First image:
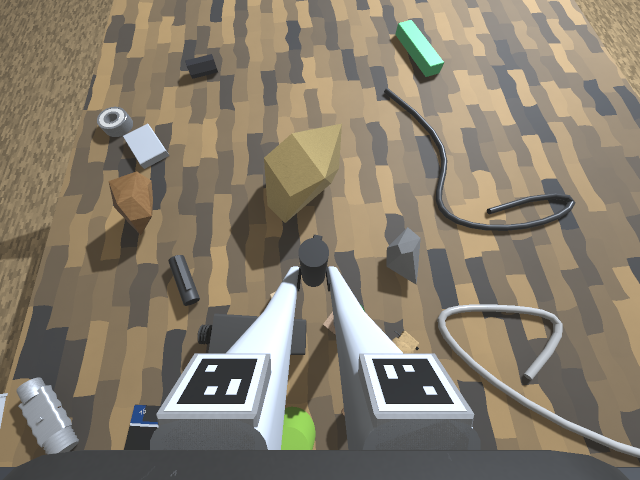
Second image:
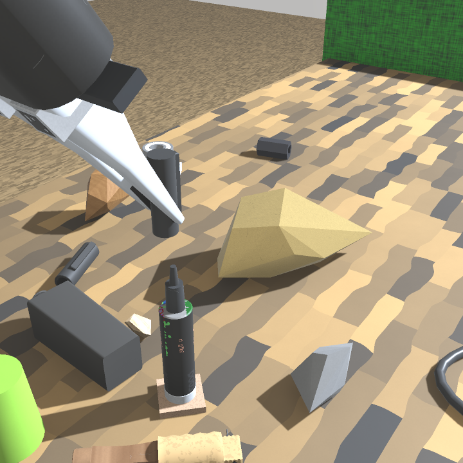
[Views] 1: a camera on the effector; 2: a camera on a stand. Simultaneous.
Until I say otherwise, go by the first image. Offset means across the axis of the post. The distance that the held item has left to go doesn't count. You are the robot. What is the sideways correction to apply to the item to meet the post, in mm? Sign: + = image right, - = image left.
+27 mm

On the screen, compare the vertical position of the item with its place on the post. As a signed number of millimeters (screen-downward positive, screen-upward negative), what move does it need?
+21 mm
